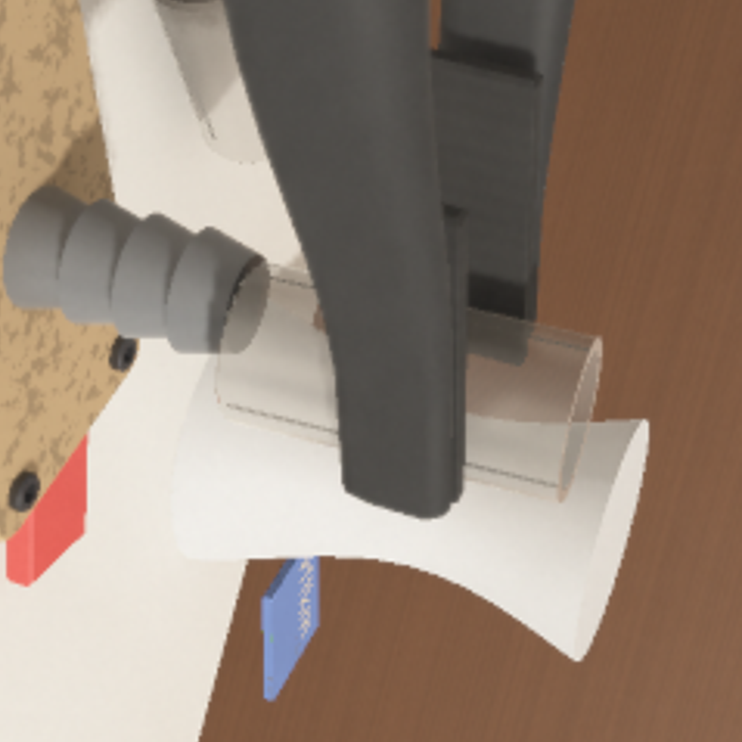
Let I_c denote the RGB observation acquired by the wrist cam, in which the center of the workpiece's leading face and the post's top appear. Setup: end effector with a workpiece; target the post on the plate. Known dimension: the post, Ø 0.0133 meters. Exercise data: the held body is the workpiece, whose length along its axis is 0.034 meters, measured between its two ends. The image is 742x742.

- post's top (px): (247, 304)
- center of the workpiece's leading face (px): (248, 341)
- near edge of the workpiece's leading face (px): (220, 334)
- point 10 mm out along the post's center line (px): (339, 329)
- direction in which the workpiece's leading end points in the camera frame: [-0.95, -0.22, 0.19]
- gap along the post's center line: 1.5 mm
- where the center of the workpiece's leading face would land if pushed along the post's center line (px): (234, 337)
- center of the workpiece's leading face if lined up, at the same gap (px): (261, 308)
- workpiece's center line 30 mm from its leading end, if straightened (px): (532, 421)
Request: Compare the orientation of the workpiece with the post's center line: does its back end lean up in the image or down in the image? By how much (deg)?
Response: up, 2°
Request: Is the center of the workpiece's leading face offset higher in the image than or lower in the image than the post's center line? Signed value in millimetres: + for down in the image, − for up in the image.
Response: 3.6
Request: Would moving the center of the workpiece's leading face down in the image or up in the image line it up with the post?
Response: up
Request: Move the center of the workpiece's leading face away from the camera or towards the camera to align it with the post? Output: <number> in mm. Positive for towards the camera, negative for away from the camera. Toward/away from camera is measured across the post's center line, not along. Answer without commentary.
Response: -1.1
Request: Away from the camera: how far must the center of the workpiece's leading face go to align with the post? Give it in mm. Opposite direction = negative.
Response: 1.1
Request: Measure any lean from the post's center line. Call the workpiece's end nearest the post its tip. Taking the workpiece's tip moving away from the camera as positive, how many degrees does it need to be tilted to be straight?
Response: 2°
